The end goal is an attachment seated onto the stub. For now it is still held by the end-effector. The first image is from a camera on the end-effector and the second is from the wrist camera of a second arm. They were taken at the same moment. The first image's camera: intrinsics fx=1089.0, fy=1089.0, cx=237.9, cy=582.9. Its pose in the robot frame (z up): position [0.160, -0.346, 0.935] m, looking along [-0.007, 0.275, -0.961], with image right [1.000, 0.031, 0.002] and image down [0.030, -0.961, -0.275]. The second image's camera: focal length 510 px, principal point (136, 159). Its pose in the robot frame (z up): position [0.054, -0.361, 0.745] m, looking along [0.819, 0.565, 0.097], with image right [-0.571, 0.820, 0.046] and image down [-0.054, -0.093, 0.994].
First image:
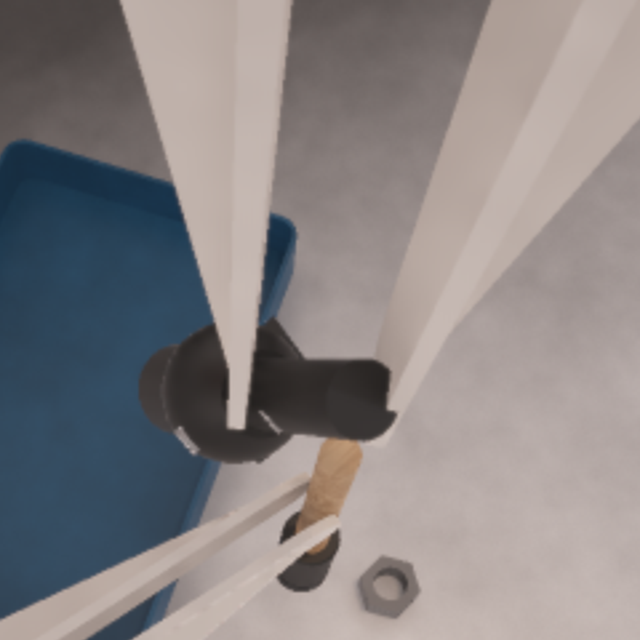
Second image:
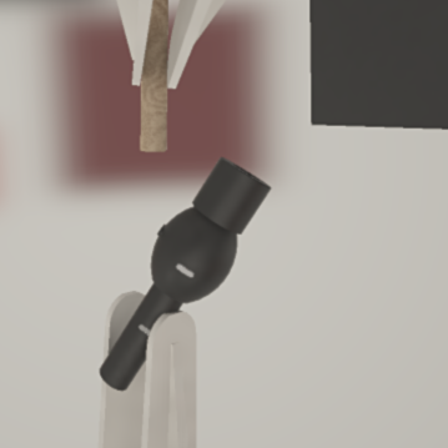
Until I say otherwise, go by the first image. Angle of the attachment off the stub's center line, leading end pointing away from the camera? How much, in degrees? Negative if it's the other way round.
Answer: +21
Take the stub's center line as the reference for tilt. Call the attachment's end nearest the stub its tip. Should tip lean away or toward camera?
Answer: toward
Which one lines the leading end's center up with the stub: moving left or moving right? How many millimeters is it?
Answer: right, 29 mm
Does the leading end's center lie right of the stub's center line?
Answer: no
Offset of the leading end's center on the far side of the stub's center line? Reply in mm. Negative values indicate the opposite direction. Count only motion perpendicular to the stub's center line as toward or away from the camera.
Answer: +6
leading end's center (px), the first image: (180, 389)
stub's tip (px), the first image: (340, 454)
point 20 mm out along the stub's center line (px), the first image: (356, 411)
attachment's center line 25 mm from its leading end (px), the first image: (231, 392)
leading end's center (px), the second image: (246, 171)
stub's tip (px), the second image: (153, 150)
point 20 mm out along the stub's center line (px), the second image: (152, 216)
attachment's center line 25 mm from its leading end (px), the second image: (195, 250)
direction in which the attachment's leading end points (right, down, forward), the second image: [0.51, -0.85, -0.15]
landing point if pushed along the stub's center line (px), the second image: (246, 157)
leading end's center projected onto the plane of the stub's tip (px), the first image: (181, 398)
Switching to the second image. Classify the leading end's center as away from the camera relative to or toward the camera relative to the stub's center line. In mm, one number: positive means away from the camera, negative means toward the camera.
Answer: -15
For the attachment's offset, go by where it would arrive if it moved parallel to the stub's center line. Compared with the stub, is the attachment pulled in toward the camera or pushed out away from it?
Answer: Pulled in
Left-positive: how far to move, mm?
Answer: 26 mm
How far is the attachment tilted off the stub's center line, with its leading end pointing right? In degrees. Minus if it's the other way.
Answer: +30
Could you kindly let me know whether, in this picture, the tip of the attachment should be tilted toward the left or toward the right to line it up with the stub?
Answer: The tip should be tilted toward the left.
